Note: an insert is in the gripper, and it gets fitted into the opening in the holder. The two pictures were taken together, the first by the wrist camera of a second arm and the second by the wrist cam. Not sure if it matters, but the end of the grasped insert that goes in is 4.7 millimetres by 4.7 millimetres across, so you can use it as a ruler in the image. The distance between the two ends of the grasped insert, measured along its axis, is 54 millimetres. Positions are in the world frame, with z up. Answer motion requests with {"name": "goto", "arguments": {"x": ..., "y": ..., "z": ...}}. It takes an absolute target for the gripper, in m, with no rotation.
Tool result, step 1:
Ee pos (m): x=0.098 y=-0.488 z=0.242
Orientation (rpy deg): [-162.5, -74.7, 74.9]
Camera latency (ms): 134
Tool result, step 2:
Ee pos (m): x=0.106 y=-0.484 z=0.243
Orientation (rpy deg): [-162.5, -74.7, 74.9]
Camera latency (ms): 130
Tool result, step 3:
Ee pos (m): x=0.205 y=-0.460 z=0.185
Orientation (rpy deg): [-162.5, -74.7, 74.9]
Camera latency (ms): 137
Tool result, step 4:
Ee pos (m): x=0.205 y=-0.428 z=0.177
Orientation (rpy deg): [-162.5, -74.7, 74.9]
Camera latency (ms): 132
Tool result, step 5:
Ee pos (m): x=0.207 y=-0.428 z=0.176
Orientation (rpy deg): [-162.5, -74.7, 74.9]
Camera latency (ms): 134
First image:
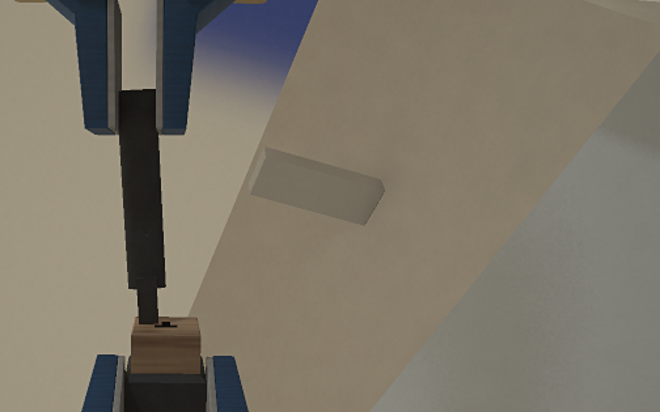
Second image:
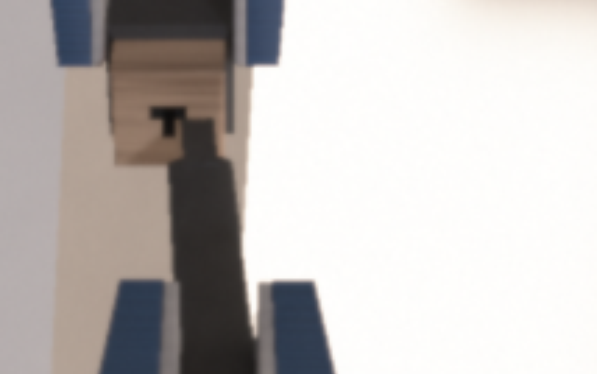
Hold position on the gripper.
{"name": "goto", "arguments": {"x": 0.207, "y": -0.428, "z": 0.176}}
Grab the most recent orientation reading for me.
[-162.5, -74.7, 74.9]
